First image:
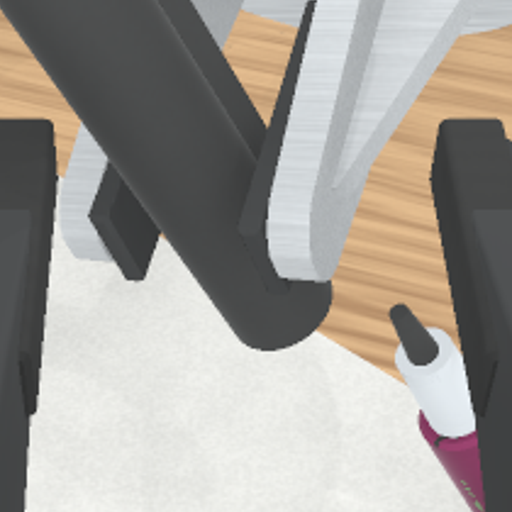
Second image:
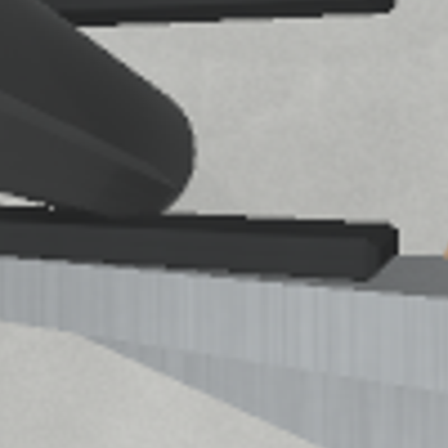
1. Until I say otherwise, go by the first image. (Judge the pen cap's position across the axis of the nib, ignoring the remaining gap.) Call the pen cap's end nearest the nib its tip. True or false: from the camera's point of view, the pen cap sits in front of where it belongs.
True
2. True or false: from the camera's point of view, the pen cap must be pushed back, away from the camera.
True
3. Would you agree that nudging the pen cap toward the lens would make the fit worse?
Yes
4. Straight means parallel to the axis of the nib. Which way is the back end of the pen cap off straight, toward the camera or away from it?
Toward the camera, by 4°.
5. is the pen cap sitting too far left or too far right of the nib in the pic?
too far left
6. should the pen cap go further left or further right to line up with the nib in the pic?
further right
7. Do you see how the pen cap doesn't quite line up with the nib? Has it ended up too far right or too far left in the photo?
It's ended up too far left.
